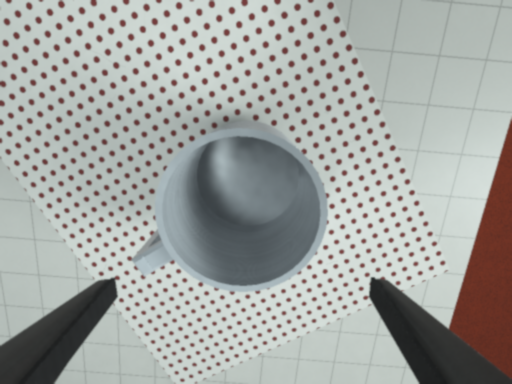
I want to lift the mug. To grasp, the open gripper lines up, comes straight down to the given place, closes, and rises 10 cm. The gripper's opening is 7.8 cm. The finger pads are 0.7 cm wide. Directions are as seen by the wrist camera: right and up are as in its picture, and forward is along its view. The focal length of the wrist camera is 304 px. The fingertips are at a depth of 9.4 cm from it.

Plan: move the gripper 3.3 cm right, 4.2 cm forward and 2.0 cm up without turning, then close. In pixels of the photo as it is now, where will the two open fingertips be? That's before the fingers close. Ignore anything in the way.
(233, 213) and (408, 213)

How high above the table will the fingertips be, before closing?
9.3 cm

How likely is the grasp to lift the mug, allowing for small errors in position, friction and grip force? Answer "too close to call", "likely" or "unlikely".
unlikely
